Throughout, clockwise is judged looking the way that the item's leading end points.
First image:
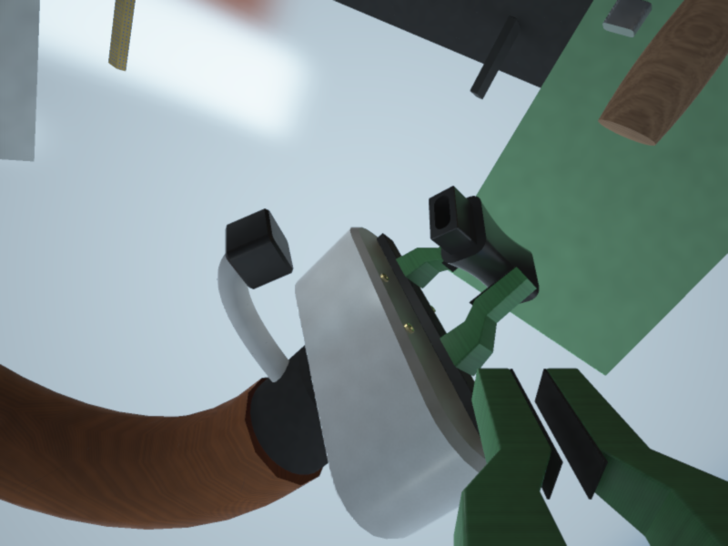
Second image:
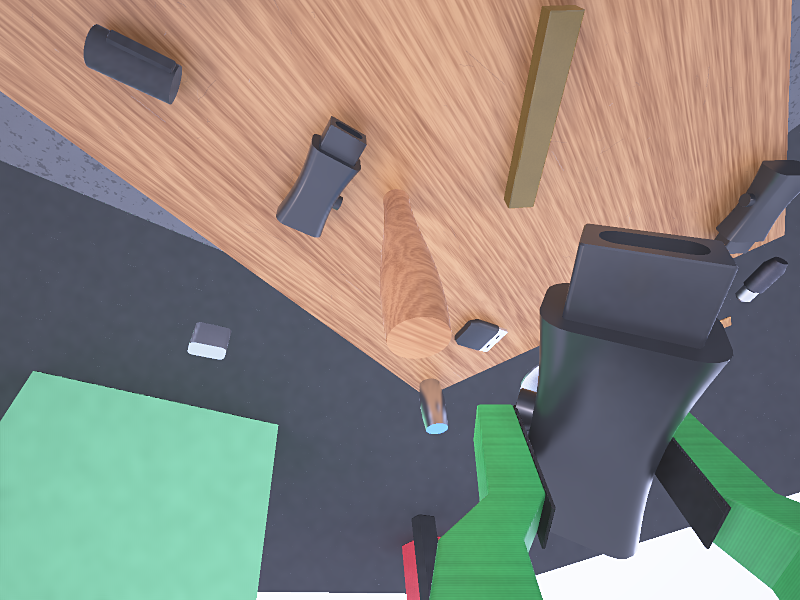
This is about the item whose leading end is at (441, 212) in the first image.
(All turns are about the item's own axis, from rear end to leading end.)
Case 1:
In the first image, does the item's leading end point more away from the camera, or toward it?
toward

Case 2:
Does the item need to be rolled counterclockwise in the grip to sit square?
no

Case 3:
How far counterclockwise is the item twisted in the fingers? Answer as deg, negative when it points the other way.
26
